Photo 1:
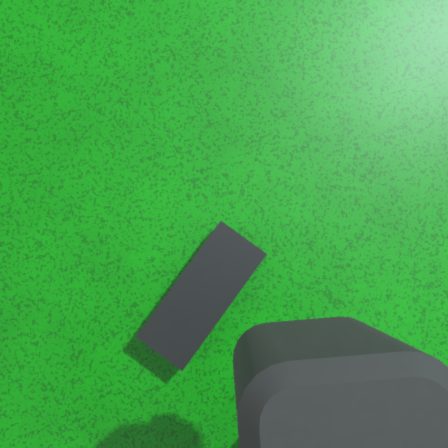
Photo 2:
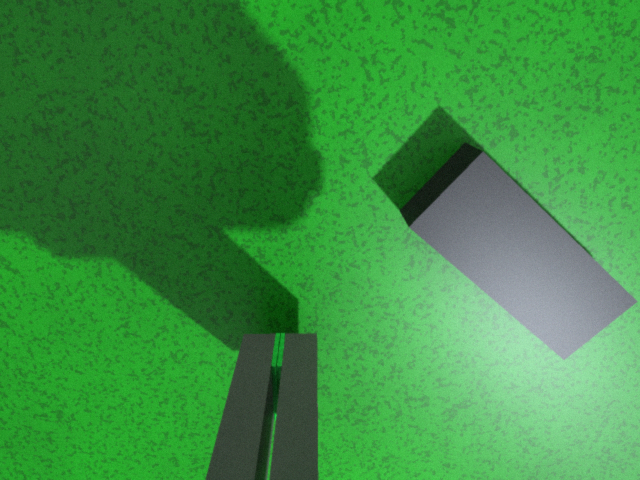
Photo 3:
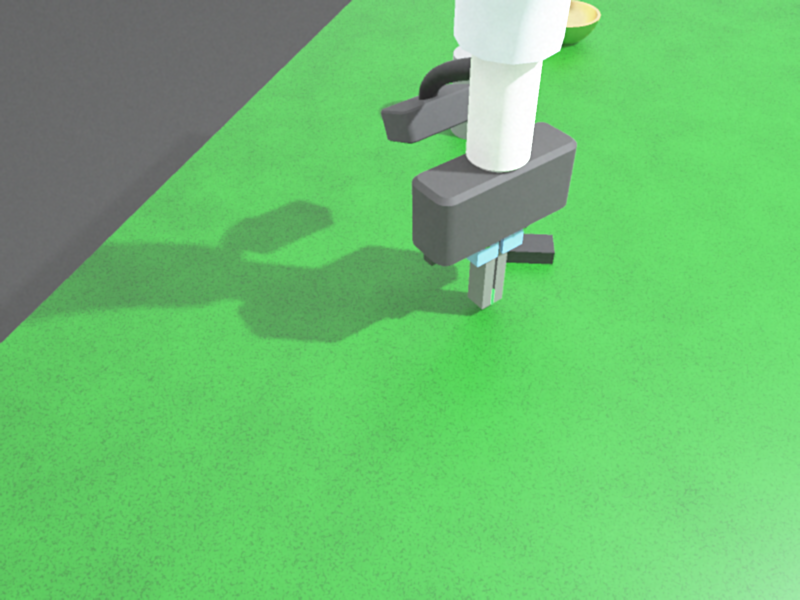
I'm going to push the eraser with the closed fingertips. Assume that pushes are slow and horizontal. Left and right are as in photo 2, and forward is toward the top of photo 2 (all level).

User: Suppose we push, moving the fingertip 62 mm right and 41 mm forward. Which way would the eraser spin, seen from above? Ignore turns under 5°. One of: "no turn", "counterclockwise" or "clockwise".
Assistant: clockwise

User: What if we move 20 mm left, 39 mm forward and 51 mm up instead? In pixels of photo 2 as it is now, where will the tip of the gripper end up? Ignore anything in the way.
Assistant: [102, 353]
